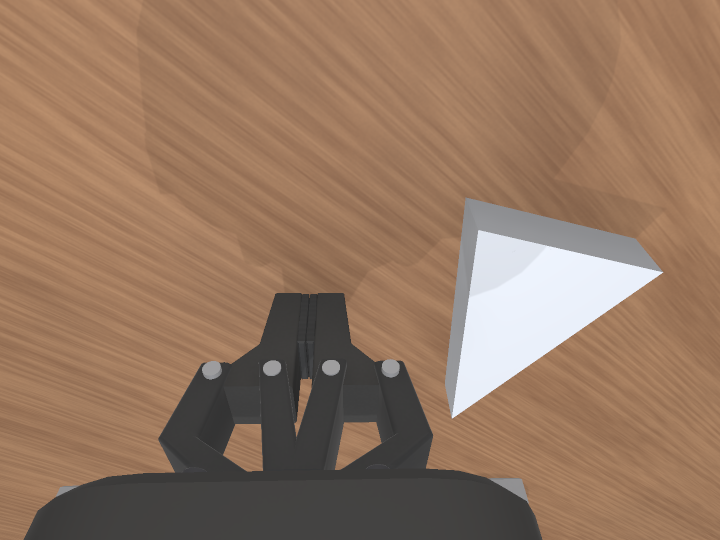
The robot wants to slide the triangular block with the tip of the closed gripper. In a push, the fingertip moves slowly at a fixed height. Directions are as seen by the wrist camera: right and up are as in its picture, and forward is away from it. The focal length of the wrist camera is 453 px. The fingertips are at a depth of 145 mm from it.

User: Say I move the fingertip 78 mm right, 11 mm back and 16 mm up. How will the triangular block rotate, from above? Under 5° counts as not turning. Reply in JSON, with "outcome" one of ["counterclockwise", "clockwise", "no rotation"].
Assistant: {"outcome": "clockwise"}
